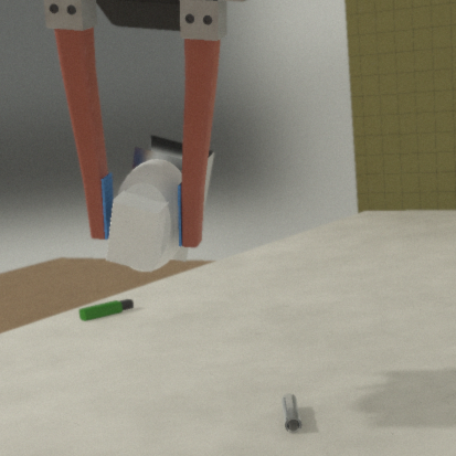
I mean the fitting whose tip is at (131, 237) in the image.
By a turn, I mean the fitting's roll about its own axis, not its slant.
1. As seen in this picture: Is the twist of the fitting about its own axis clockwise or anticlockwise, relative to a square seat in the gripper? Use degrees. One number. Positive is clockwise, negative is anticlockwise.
10
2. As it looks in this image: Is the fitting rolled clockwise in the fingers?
yes
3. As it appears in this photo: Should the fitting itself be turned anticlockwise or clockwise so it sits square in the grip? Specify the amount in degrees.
anticlockwise, 10°
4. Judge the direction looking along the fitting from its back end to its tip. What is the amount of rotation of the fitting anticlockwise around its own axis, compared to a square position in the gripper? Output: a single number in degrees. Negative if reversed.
10
